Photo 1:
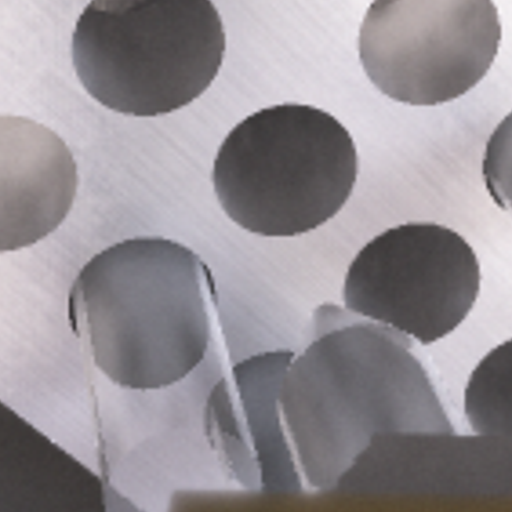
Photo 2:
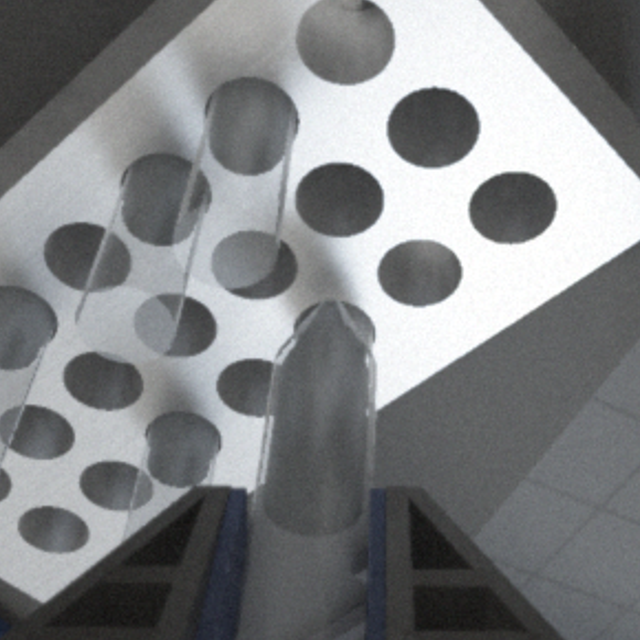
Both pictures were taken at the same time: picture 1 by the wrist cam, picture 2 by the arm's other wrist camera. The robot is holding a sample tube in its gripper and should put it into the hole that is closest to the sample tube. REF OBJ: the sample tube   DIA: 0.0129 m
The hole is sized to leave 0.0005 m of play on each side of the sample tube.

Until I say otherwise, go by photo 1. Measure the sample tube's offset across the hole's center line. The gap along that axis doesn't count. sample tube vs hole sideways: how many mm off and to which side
1.4 mm, left
